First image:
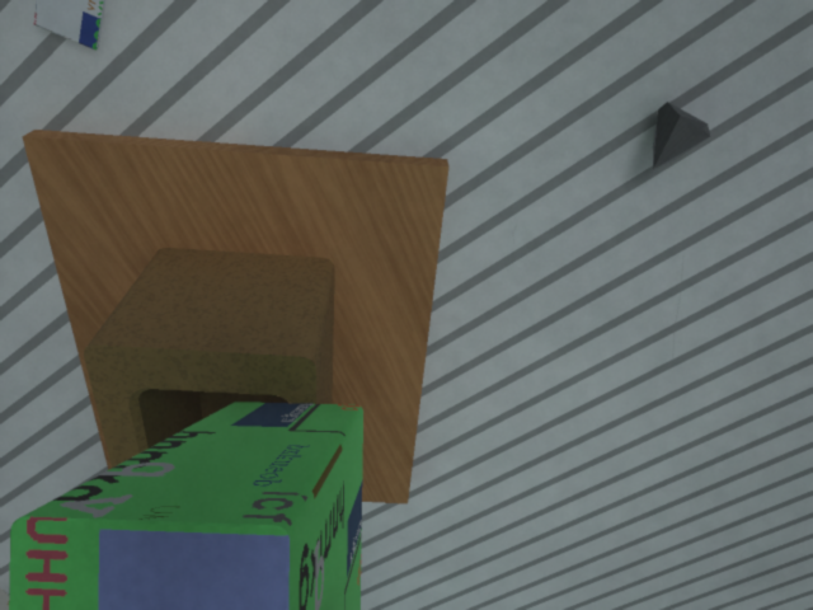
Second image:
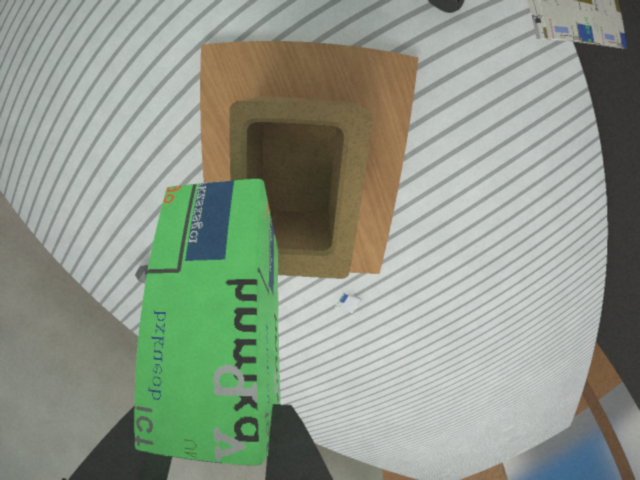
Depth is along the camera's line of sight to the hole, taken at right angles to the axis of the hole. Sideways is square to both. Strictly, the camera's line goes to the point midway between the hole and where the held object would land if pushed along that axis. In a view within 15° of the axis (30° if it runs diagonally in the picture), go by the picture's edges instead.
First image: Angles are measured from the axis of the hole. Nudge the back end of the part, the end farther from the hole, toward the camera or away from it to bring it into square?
Away from it

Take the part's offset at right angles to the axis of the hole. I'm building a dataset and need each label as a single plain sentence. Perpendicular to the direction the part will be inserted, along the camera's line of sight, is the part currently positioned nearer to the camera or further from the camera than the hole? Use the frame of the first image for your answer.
It is positioned nearer to the camera.

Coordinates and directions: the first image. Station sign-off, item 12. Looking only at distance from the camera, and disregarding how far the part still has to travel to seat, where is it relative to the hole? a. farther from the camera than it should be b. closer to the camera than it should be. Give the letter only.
b

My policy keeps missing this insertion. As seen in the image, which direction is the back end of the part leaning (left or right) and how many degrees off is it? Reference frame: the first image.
Left, 11 degrees

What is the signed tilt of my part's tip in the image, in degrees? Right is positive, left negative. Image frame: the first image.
11°

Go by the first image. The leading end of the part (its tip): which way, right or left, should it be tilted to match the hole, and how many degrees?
Left, 11°

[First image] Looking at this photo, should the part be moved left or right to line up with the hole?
It should be moved left.

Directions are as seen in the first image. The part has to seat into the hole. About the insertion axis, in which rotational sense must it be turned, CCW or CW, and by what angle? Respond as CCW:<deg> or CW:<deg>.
CW:4
